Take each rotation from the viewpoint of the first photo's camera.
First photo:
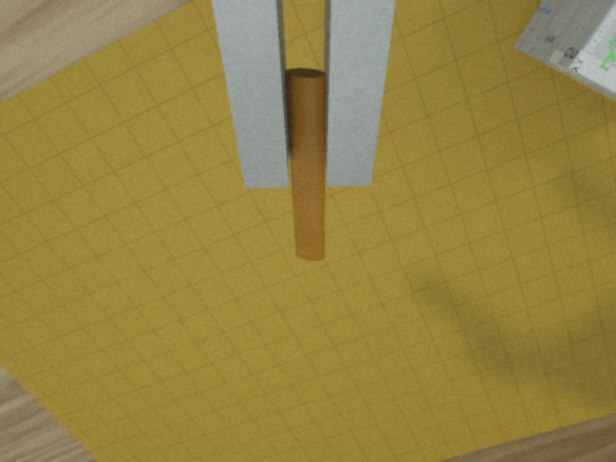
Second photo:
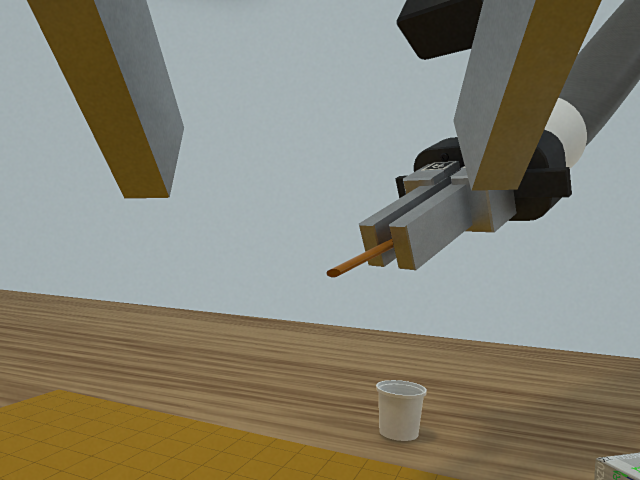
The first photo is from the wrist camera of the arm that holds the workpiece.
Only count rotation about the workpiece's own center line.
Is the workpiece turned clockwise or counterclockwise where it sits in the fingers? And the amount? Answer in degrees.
clockwise, 12 degrees
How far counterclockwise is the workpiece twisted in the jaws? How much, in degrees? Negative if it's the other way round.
-12
